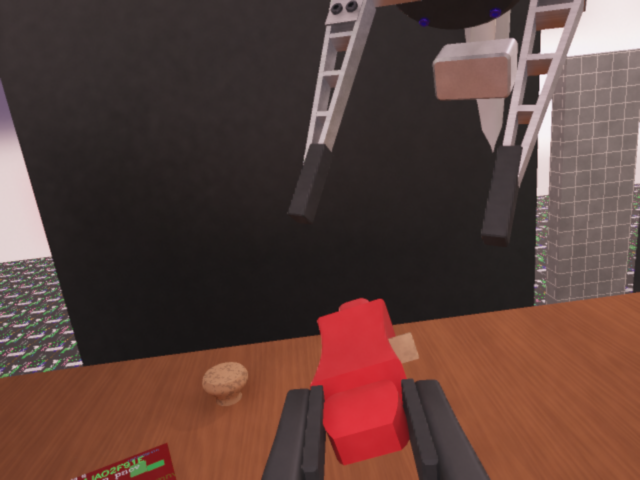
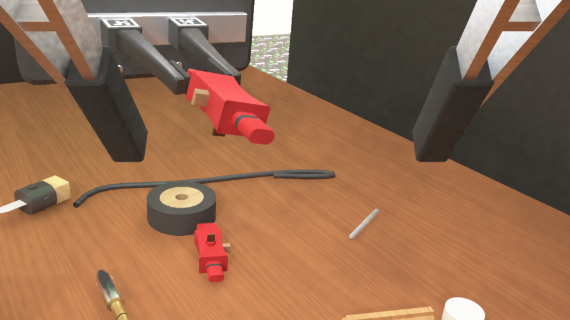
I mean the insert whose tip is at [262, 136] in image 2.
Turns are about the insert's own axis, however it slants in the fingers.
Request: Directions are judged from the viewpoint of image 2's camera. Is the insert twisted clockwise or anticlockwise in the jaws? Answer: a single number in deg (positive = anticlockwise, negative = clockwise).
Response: -13

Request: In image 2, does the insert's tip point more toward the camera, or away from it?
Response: Toward

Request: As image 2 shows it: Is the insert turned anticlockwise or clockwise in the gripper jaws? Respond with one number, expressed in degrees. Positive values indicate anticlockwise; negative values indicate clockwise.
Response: -13

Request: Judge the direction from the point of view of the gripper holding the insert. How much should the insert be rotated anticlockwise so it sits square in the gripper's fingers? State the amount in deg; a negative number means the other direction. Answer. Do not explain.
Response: -13
